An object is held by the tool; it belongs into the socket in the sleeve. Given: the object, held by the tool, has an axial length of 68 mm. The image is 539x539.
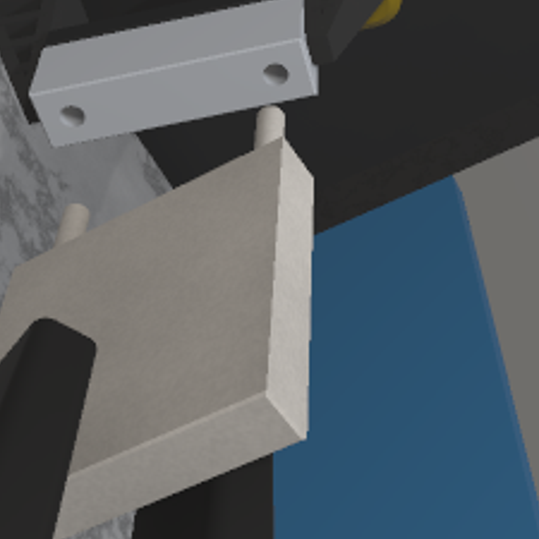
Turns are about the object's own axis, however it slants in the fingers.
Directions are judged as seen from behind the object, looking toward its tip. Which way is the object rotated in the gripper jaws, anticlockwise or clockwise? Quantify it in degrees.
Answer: 22.9° clockwise
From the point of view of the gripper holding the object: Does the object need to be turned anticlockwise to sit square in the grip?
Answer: Yes
